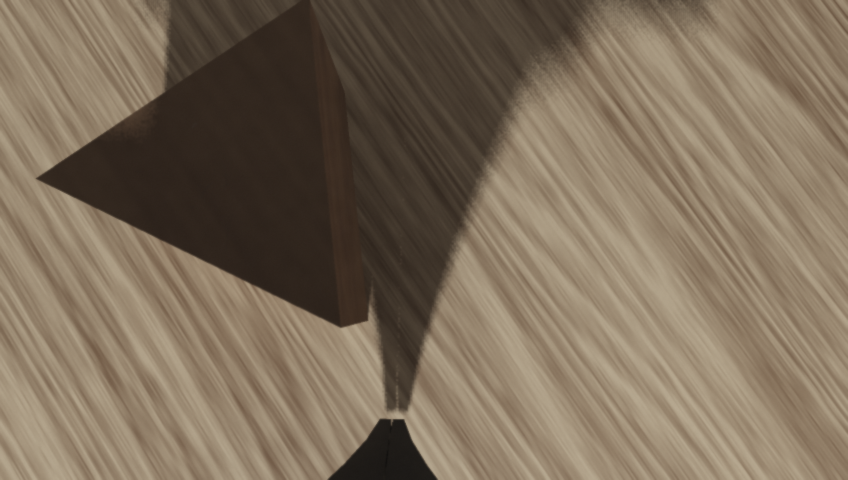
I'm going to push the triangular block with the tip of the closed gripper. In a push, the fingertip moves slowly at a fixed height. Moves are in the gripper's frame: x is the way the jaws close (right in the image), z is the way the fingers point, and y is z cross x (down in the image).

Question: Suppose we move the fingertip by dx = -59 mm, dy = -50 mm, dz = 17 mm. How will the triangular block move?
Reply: It slides, and turns clockwise by about 15° (seen from above).
